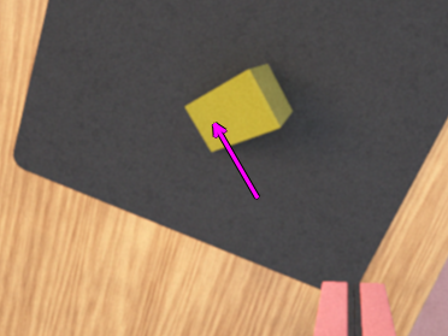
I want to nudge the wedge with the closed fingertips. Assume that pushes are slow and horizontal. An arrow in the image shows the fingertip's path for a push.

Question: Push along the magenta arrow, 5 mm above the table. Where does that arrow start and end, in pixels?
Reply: From [256, 196] to [215, 125]

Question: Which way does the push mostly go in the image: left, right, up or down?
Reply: up

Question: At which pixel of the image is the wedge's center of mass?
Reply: [244, 106]

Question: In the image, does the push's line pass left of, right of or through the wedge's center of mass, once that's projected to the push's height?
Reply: Left of it

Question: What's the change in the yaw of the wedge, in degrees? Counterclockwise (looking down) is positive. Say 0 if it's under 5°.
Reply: -42
